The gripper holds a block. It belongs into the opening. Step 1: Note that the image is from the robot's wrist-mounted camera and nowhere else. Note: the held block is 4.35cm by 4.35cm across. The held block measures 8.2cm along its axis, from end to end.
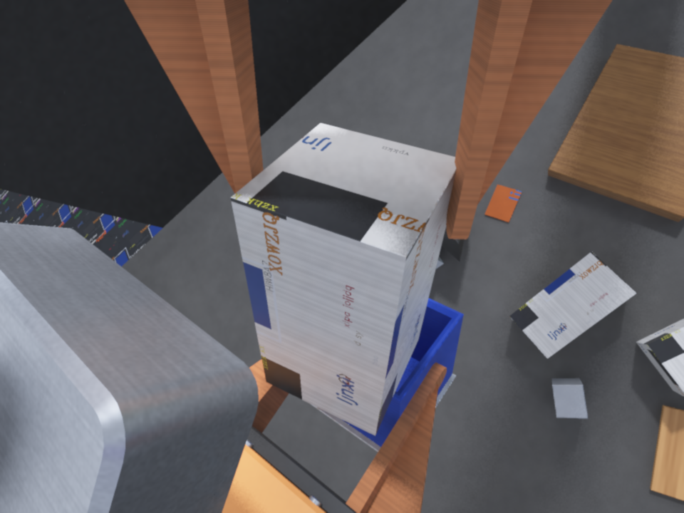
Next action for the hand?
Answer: Swing the block's rear end 4.4° left and 3.2° away from the camera, pivoting on its tip. Turn it 11.1° clockwise, as seen from its rear end. Shift the block 14.5 mm right and 20.2 mm away from the camera. Then slide it straight in.
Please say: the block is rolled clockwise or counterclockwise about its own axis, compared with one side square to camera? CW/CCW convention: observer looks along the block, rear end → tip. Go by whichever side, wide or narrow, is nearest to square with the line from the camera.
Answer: Clockwise
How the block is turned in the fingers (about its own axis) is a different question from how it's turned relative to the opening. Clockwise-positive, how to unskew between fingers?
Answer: -23.6°
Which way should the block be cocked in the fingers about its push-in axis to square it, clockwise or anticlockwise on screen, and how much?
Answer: anticlockwise, 23.6°
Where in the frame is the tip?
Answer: [345, 360]
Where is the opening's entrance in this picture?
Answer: [380, 324]
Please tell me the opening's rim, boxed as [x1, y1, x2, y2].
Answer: [307, 275, 452, 389]
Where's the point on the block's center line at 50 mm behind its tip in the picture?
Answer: [350, 267]
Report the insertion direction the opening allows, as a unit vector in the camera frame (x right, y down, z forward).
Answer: [0.05, 0.76, 0.64]
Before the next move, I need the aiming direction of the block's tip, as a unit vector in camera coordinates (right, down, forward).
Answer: [-0.02, 0.73, 0.68]
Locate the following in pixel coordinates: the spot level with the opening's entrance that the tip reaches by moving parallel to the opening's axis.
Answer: [346, 365]
